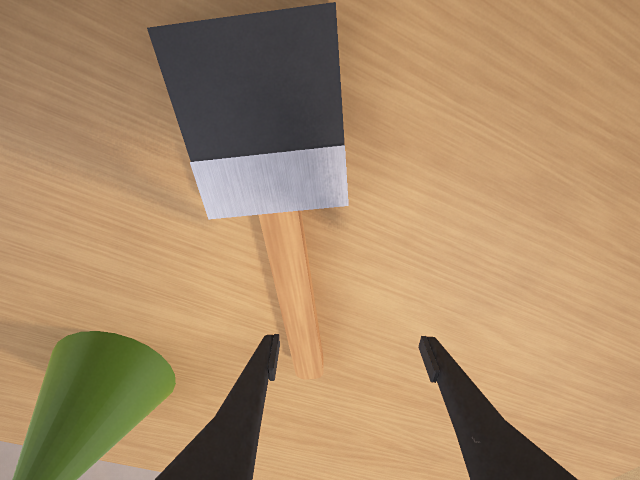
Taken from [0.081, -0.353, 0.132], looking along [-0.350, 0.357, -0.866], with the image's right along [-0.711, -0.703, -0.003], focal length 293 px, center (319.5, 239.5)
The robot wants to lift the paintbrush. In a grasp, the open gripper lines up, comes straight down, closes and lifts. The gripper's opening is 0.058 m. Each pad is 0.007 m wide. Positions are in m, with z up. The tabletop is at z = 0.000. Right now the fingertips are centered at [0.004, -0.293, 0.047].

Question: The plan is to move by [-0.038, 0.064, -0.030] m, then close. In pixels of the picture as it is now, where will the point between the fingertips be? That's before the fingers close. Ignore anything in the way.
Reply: [310, 381]

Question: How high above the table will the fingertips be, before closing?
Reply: 0.017 m

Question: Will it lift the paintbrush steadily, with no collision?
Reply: No.

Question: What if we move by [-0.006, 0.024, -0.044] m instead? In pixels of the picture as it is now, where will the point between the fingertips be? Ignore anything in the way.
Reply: [320, 305]

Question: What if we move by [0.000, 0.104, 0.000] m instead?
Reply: [208, 434]
